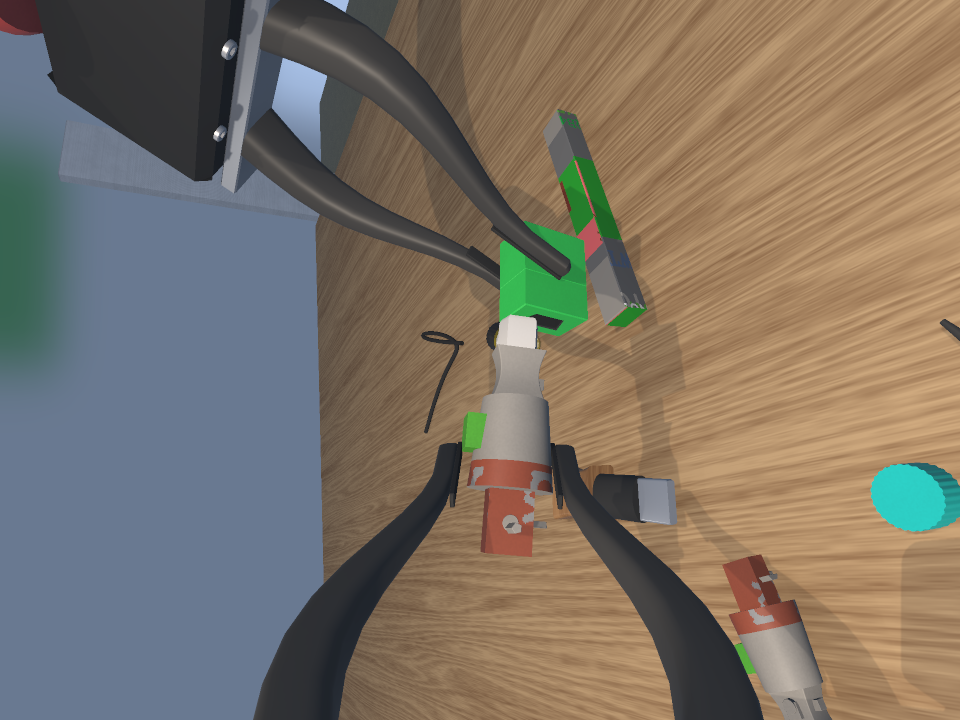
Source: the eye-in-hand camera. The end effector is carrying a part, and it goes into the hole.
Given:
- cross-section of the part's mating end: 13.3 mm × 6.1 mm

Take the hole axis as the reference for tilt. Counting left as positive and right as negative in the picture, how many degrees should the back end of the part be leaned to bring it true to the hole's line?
-4°
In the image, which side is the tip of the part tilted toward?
Right
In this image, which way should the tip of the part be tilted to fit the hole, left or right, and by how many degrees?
Left, 4 degrees
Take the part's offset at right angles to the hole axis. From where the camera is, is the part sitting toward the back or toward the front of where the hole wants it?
front
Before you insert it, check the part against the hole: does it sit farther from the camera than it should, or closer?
Closer
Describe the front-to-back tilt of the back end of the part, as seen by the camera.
Leaning away from the camera
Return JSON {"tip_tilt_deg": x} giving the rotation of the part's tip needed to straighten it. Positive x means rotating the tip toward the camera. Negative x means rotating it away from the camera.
{"tip_tilt_deg": -2}
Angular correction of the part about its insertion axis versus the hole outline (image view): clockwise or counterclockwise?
clockwise
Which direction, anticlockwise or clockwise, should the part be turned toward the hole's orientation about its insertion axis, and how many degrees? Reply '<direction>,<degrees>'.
clockwise,19
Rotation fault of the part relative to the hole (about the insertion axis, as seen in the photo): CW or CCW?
CCW
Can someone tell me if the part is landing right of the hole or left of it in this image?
It's landing left of it.
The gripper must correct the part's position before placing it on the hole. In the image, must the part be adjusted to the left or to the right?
To the right
